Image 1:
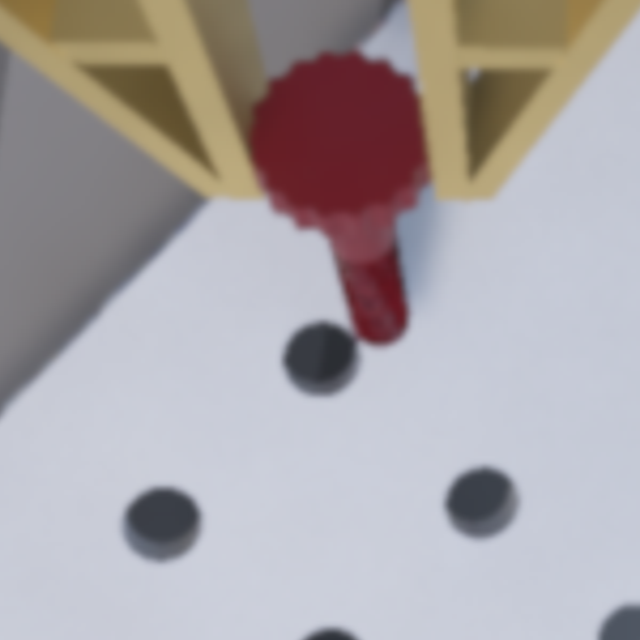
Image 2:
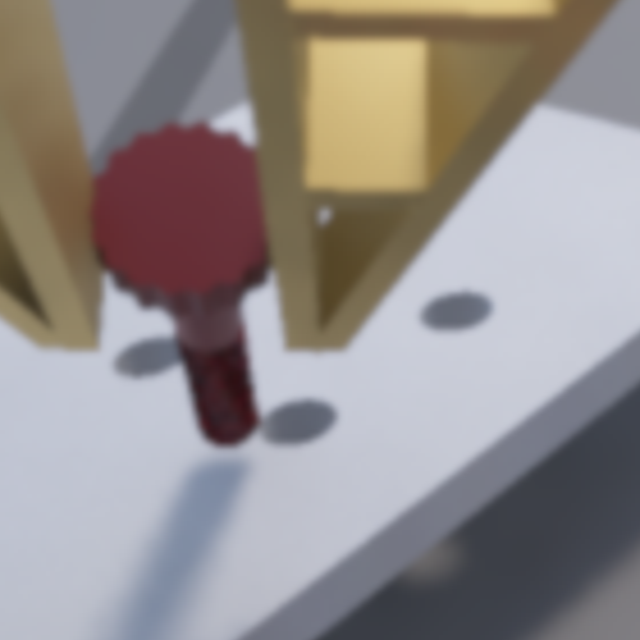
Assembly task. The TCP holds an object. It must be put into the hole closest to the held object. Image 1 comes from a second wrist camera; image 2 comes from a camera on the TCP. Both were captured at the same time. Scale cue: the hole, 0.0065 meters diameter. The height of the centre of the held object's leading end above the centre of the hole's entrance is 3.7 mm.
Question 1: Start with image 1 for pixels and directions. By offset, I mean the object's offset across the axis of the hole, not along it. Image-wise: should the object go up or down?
Down
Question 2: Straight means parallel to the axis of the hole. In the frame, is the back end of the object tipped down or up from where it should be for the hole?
up
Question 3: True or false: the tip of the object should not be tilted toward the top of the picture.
False
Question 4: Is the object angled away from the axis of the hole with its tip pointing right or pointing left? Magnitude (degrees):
8° right
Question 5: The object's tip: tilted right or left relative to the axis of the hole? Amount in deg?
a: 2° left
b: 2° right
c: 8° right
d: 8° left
c
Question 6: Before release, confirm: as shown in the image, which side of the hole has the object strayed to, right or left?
Right
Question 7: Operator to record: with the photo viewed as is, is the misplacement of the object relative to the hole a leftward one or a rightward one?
Rightward
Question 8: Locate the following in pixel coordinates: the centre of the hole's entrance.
[322, 359]
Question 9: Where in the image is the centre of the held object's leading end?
[380, 320]
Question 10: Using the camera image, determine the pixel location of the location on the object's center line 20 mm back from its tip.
[359, 220]
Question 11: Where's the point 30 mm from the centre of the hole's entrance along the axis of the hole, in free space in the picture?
[348, 467]
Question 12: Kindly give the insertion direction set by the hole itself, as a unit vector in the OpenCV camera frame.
[-0.22, -0.13, 0.97]
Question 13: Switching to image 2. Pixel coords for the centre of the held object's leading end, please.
[227, 420]
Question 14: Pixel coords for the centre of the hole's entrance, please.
[297, 422]
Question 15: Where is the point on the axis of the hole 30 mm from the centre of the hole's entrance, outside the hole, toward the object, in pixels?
[215, 78]
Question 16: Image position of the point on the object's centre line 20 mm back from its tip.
[205, 306]
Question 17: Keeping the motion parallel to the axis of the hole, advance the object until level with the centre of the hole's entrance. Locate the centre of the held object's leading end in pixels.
[238, 459]
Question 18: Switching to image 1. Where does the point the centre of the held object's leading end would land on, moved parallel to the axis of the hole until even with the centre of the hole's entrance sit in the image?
[376, 310]
